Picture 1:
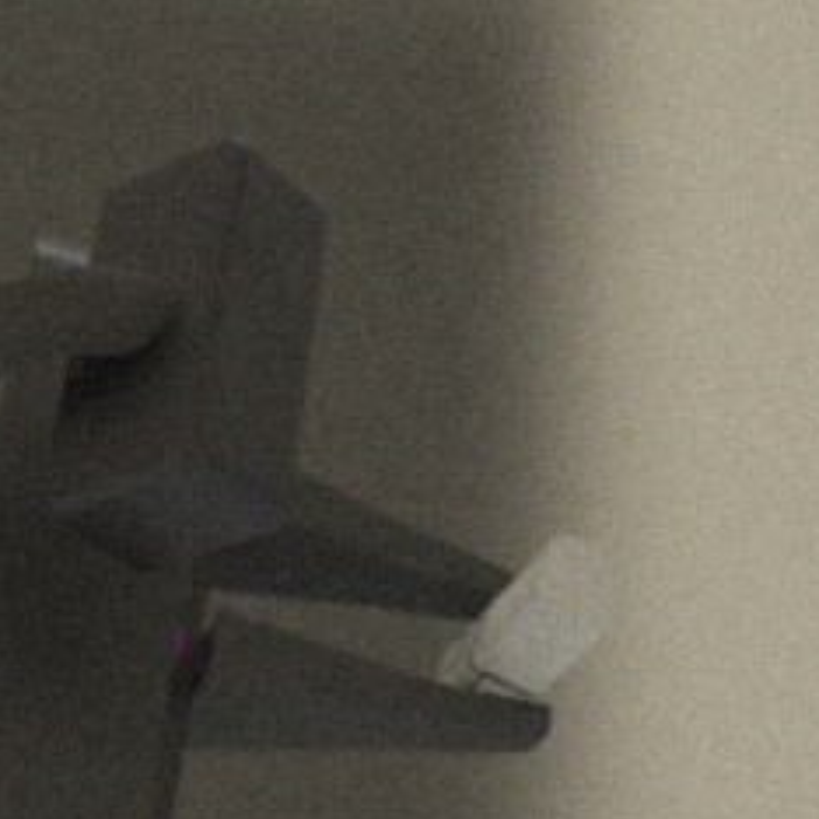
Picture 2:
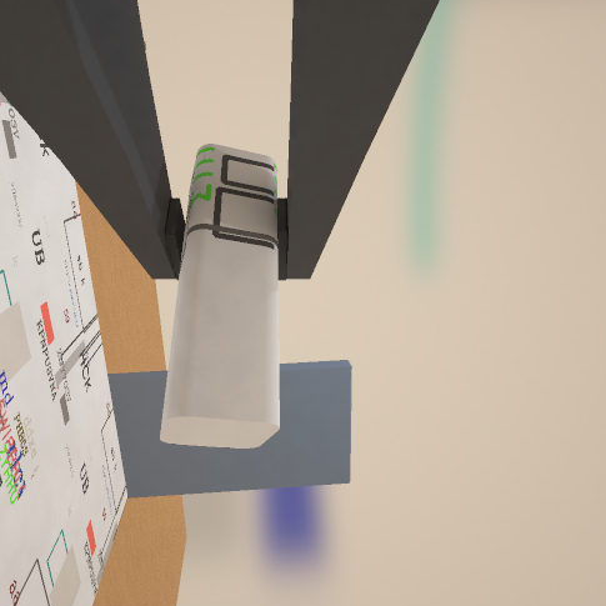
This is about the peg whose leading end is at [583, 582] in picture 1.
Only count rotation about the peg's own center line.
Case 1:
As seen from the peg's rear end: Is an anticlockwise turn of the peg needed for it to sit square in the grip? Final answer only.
no

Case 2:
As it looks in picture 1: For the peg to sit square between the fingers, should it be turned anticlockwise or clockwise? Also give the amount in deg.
anticlockwise, 16.2°
